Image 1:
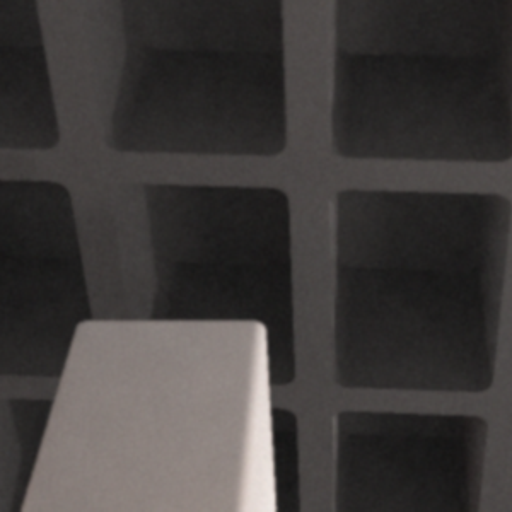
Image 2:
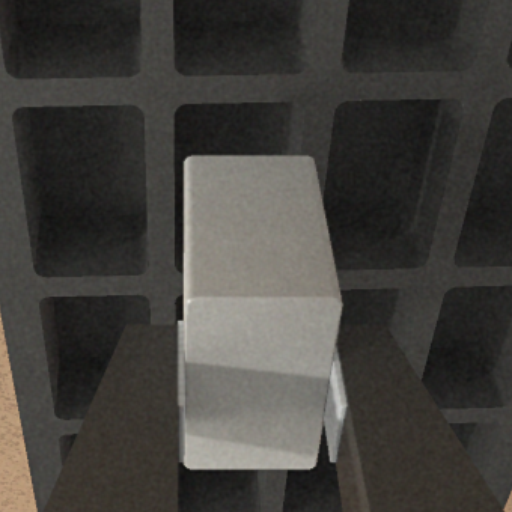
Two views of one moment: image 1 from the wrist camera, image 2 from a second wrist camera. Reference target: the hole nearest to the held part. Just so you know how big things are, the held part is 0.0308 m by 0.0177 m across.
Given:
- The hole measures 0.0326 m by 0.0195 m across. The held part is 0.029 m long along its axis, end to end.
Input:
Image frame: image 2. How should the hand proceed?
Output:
Tilt the held part's rear end 2° to the right, pivoting on its leading end. Move the held part 1.1 mm further from the camera. Then guide it straight in.

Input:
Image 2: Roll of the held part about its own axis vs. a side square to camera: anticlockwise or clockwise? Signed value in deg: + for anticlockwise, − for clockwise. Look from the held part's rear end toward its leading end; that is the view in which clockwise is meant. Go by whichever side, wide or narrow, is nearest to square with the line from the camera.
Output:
-6
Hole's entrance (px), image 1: [208, 290]
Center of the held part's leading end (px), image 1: [183, 423]
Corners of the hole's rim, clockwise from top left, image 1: [108, 182], [288, 187], [295, 385], [138, 380]
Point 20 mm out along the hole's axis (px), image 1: [171, 473]
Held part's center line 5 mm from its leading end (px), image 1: [174, 475]
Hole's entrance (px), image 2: [235, 194]
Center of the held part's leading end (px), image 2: [244, 245]
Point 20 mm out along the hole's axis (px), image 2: [246, 275]
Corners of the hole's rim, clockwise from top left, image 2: [173, 104], [306, 101], [288, 271], [174, 274]
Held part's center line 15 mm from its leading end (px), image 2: [250, 313]
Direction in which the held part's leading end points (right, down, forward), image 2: [0.00, -0.69, 0.73]
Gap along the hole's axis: 14.5 mm
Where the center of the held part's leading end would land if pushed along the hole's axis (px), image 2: [236, 188]
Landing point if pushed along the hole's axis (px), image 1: [208, 297]
